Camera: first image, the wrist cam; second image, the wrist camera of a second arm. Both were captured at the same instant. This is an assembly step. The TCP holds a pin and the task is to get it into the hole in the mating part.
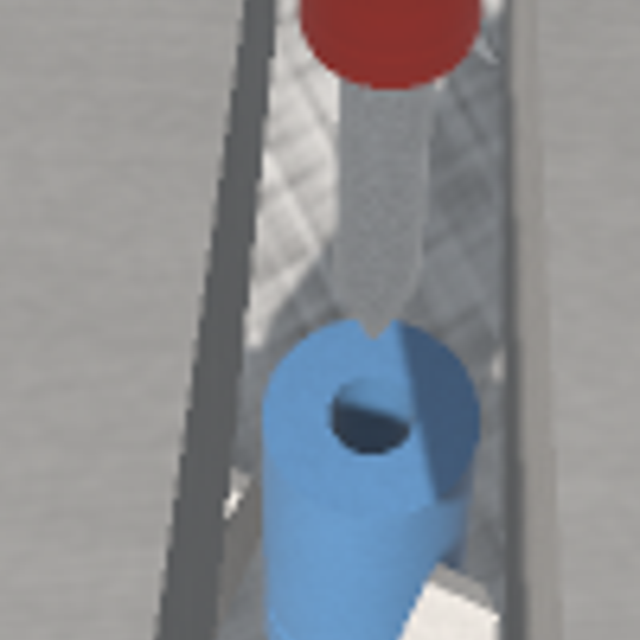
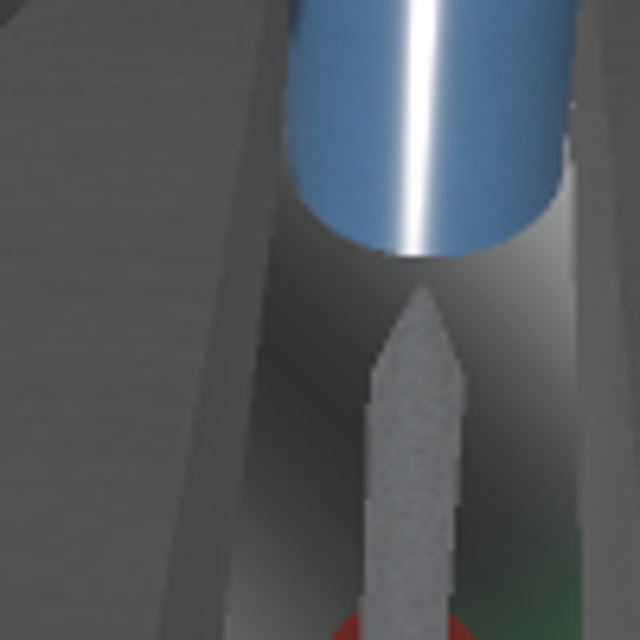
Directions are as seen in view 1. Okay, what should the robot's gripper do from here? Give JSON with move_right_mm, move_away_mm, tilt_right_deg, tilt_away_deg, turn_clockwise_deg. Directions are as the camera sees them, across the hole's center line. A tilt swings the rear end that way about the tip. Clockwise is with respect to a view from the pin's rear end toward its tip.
{"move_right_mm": 0.1, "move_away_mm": -0.1, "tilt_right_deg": 0, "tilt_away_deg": 0, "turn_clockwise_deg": 0}
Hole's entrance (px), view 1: (371, 415)
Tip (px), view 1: (373, 334)
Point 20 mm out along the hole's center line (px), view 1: (378, 272)
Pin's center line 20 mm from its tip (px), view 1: (381, 179)
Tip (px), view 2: (422, 290)
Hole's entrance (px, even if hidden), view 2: (426, 152)
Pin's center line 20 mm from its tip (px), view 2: (411, 499)
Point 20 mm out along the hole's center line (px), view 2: (415, 381)
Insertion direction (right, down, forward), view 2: [0.03, -0.70, -0.72]
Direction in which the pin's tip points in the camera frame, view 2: [0.03, -0.70, -0.71]
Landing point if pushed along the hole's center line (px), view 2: (428, 152)
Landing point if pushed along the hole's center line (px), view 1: (369, 414)
